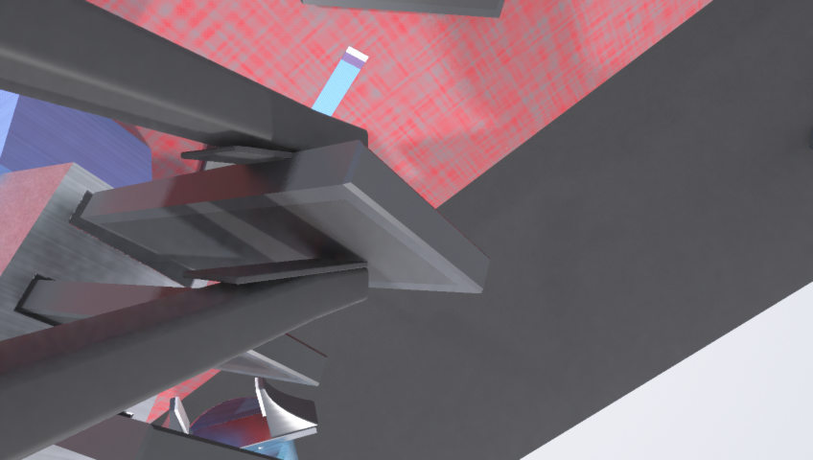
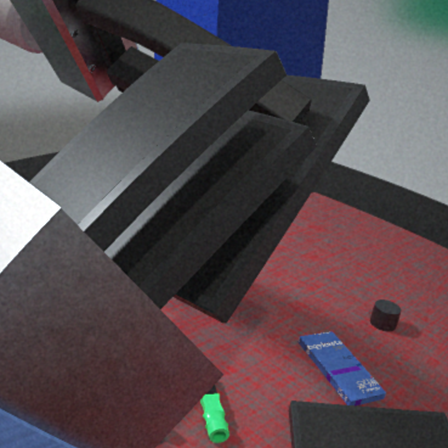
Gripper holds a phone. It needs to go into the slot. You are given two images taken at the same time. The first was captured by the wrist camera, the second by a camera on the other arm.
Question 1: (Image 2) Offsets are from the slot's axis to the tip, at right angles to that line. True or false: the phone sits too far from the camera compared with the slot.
True
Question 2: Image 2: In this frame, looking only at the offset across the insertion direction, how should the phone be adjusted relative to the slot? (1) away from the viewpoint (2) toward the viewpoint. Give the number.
2
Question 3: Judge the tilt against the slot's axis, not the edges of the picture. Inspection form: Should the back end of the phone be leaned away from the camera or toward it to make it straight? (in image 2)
The back end should be leaned 3° toward the camera.
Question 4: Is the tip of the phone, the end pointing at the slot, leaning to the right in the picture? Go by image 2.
Yes
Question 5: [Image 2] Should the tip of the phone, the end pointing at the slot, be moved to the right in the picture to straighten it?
No
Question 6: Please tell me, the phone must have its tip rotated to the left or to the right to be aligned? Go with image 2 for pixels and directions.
To the left.
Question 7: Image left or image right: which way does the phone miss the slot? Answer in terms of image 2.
Image left
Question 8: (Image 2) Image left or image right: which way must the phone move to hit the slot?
Image right
